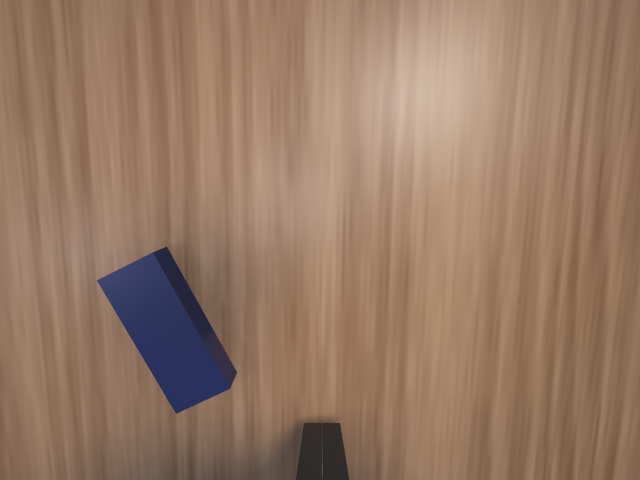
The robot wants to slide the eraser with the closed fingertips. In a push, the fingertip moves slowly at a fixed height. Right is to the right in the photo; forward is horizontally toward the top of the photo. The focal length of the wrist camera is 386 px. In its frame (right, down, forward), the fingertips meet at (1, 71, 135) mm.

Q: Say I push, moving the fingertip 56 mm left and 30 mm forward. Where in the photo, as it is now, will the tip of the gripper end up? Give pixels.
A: (157, 363)

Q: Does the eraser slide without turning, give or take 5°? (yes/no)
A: no
